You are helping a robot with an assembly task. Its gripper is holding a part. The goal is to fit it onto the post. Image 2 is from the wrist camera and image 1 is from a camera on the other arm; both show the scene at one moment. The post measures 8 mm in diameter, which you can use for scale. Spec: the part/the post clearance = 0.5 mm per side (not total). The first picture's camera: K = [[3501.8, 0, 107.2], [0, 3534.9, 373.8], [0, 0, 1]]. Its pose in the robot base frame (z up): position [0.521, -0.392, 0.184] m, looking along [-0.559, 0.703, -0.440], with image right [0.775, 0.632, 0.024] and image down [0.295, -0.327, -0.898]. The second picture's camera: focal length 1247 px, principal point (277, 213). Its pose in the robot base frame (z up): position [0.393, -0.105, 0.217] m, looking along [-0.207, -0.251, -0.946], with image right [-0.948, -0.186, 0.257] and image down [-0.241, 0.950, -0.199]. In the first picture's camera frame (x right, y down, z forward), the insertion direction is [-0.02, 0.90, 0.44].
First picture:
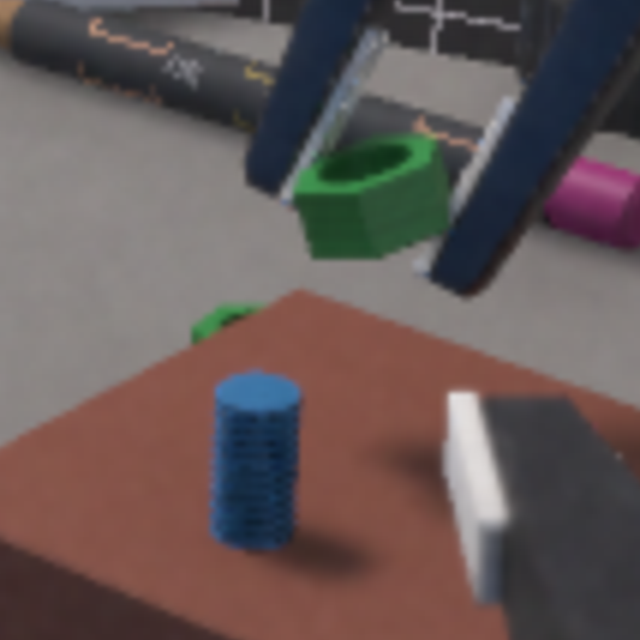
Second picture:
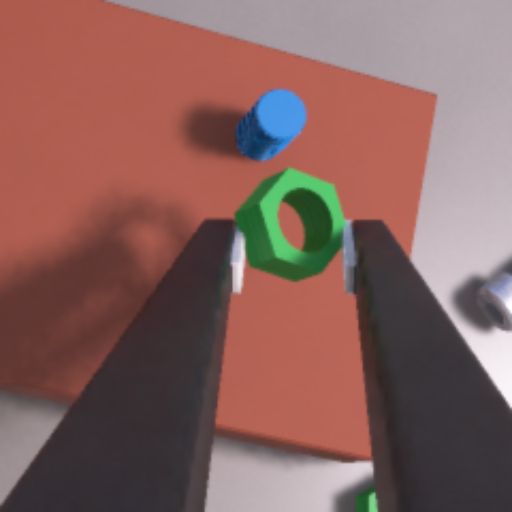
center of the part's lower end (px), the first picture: (383, 232)
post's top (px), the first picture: (258, 390)
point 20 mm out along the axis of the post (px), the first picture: (268, 181)
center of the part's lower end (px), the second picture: (277, 231)
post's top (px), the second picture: (281, 113)
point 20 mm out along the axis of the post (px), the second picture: (321, 72)
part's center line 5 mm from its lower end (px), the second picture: (298, 223)
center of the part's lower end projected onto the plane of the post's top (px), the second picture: (262, 242)
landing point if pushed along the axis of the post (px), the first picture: (378, 316)
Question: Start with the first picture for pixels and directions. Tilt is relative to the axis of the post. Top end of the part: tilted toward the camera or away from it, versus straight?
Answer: Away
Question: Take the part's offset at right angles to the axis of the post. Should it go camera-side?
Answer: Yes.
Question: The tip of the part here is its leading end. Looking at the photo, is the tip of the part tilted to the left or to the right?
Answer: To the right.
